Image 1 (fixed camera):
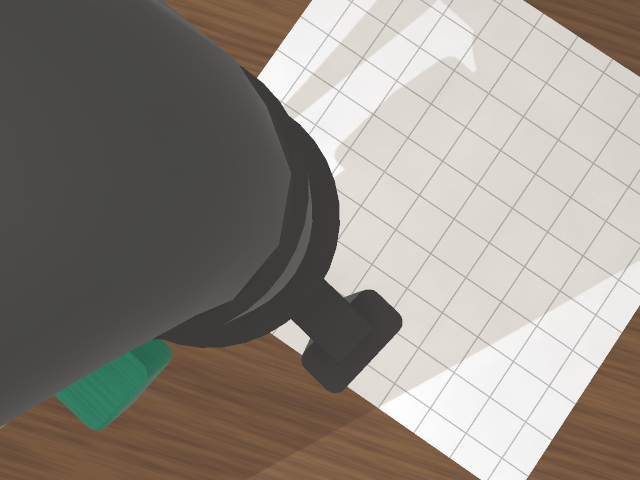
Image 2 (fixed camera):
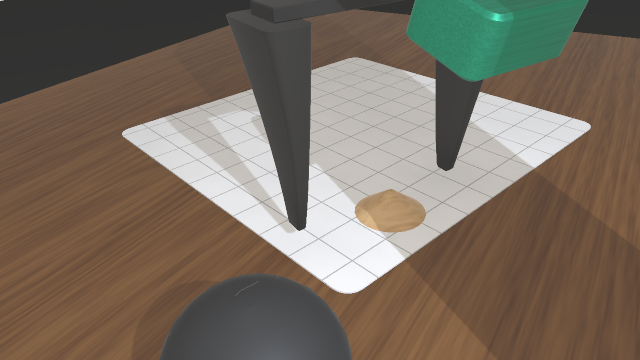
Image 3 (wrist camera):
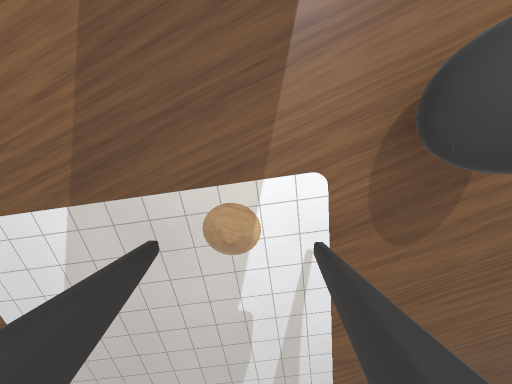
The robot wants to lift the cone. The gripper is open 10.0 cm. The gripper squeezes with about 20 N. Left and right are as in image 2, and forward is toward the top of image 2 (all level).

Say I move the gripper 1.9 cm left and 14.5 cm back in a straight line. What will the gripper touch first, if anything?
The ball
